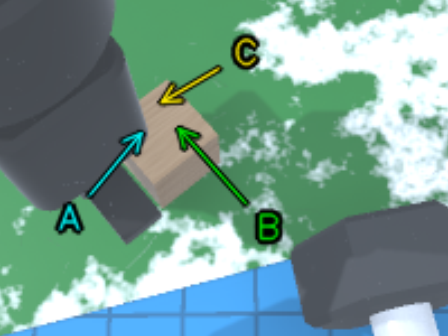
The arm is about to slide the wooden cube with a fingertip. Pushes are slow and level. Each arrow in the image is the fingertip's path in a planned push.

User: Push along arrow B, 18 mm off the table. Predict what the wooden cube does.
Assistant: It slides, and turns counterclockwise by about 35° (seen from above).
